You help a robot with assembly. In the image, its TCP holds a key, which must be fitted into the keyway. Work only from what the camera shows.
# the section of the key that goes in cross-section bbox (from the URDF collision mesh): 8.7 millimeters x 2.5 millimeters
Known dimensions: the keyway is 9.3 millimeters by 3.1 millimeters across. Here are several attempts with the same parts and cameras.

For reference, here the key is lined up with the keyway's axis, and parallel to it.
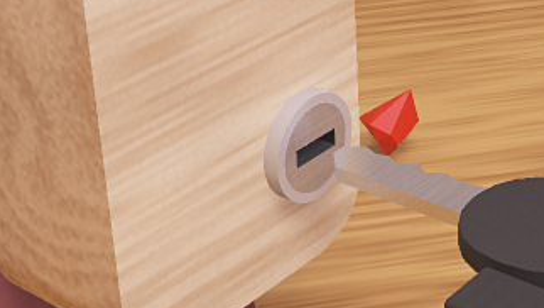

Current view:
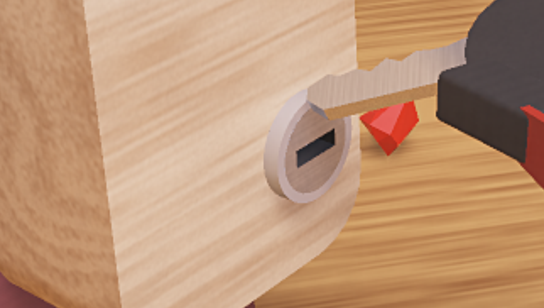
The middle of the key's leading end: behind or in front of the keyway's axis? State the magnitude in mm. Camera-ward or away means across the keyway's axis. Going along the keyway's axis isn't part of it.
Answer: in front, 6.9 mm

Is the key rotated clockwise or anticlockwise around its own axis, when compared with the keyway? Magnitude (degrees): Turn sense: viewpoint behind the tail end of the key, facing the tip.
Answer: anticlockwise, 24 deg

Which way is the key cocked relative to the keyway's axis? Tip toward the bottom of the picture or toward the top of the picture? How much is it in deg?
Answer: down, 31 deg

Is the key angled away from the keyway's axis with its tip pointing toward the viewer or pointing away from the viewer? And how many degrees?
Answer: toward, 13 deg

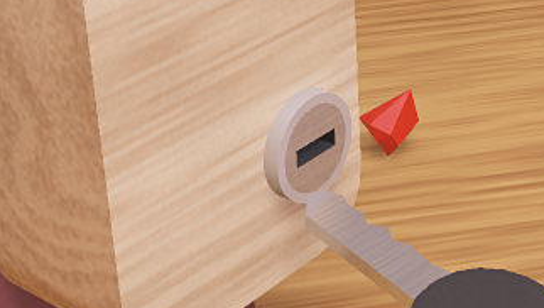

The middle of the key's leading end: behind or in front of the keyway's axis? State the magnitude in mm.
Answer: in front, 1.5 mm

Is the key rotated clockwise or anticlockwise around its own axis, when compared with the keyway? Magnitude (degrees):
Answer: anticlockwise, 2 deg

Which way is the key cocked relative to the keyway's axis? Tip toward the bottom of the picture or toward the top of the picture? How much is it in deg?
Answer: up, 13 deg
